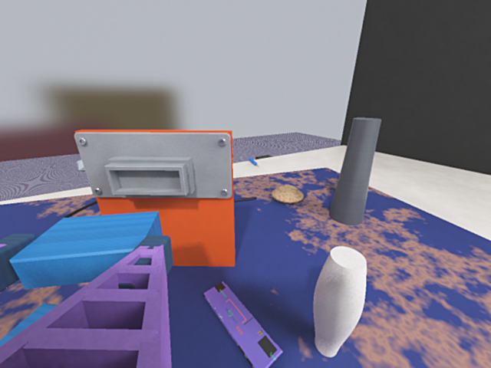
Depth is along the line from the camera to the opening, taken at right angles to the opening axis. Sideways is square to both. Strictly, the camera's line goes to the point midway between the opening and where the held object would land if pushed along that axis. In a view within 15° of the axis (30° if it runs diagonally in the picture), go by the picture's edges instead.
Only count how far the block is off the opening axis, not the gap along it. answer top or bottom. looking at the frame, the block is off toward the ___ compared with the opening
bottom

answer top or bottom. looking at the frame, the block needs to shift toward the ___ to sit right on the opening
top

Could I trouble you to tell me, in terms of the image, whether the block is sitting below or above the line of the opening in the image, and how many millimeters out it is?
Below, 7.4 mm

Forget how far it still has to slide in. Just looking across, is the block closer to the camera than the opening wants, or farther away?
farther away

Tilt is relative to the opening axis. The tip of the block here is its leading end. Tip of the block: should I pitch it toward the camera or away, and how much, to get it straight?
Toward, 8°
